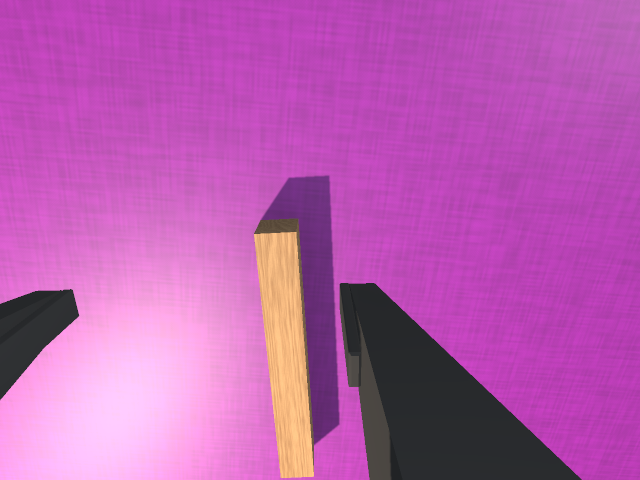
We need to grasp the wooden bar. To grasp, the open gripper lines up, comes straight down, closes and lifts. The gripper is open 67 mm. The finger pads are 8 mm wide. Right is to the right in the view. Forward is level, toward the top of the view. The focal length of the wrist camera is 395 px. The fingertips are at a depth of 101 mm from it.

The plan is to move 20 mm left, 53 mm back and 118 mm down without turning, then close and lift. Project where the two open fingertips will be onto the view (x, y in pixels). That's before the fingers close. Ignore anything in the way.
(177, 285) and (292, 283)

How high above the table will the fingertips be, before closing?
8 mm

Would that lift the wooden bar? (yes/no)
no

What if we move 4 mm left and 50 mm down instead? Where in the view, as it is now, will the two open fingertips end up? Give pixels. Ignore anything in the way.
(141, 238) and (320, 234)

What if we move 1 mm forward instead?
(76, 300) and (339, 294)
